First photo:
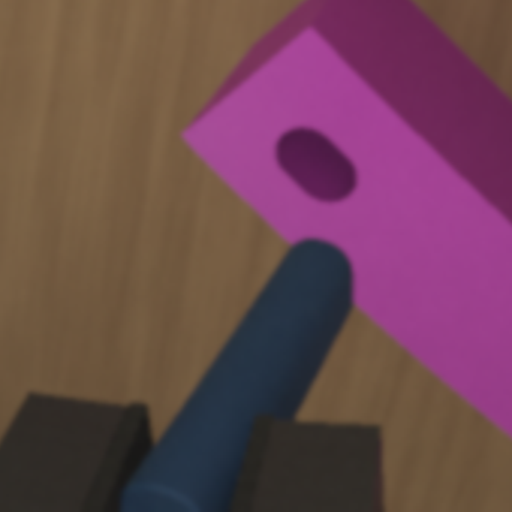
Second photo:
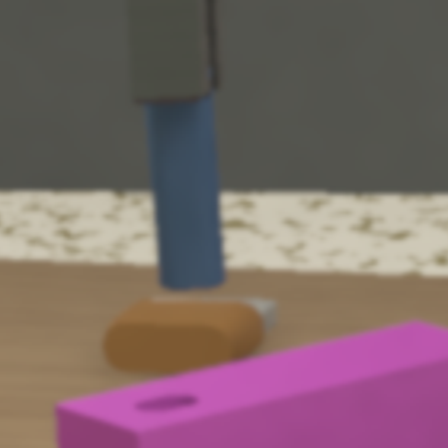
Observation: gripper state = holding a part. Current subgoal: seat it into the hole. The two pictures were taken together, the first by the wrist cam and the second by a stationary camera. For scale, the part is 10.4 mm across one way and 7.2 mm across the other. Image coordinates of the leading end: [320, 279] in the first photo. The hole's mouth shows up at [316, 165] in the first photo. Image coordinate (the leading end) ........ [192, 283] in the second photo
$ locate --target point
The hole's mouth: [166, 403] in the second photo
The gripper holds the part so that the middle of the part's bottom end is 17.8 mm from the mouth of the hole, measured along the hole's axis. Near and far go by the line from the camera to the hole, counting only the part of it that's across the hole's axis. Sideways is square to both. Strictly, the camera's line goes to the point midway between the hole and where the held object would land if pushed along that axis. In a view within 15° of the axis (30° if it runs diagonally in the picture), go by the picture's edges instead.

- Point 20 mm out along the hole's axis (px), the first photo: [272, 251]
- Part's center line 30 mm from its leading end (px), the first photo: [216, 452]
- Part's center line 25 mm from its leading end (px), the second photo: [180, 126]
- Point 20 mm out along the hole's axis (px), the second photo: [160, 276]
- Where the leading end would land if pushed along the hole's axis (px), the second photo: [197, 395]
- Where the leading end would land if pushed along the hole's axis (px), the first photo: [353, 200]

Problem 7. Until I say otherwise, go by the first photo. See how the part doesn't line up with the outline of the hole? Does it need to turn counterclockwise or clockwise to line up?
counterclockwise

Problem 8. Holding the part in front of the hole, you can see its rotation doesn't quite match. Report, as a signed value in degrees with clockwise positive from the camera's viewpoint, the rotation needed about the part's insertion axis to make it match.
-43 degrees

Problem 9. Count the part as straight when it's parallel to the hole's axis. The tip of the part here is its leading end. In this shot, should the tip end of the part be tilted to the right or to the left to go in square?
It should be tilted to the left.

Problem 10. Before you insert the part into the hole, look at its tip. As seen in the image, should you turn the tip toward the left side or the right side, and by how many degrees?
The left side, 4 degrees

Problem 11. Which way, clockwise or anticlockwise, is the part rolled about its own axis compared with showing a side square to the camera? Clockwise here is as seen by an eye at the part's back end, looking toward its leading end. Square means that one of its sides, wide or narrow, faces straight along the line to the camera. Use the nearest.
Anticlockwise

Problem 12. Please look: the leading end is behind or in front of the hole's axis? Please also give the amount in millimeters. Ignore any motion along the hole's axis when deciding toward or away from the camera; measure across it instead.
Behind, 2.3 mm

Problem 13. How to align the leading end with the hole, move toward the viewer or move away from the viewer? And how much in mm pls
Toward, 2.3 mm

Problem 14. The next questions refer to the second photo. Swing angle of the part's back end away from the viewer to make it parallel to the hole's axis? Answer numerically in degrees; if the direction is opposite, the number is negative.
4

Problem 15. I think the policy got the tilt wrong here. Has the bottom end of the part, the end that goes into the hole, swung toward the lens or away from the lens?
away
